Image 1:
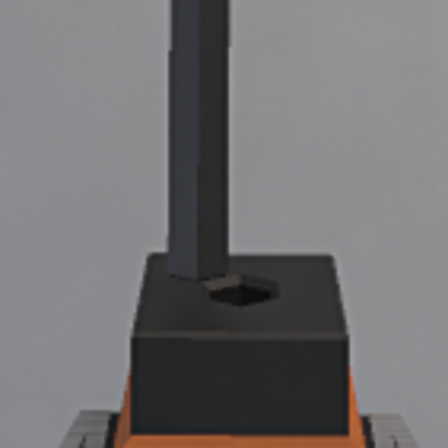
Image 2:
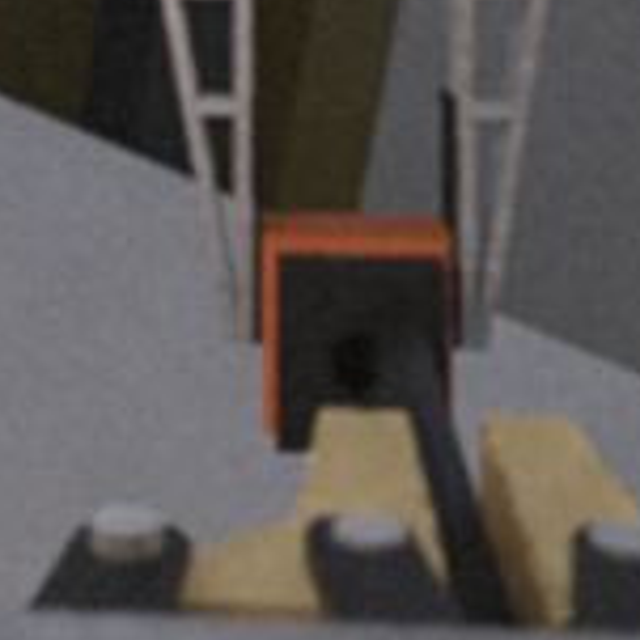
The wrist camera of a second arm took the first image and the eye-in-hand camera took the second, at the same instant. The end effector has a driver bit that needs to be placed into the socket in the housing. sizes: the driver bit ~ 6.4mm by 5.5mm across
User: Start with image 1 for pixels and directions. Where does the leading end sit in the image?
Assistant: x=198, y=271
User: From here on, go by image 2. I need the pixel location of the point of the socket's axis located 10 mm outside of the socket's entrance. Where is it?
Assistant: x=367, y=395
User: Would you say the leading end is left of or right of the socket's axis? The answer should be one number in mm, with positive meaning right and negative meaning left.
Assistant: 4
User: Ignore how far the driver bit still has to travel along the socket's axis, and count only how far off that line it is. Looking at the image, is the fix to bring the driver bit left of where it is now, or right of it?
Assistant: The fix is to bring it left.
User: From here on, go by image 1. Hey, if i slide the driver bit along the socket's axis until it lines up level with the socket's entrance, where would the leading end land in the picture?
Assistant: x=197, y=300
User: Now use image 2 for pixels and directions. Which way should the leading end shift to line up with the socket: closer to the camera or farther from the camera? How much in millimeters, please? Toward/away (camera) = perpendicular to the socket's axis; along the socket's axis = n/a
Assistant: 2 mm farther
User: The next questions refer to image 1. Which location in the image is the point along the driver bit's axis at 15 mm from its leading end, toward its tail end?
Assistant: x=199, y=107
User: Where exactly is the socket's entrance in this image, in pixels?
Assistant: x=240, y=289
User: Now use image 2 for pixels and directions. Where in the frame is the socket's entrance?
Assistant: x=361, y=365
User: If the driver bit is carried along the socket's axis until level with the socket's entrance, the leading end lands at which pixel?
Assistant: x=397, y=342
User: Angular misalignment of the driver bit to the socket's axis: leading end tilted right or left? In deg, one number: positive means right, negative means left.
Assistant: 0
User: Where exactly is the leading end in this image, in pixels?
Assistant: x=399, y=349
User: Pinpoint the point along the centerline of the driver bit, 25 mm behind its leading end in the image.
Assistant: x=420, y=430
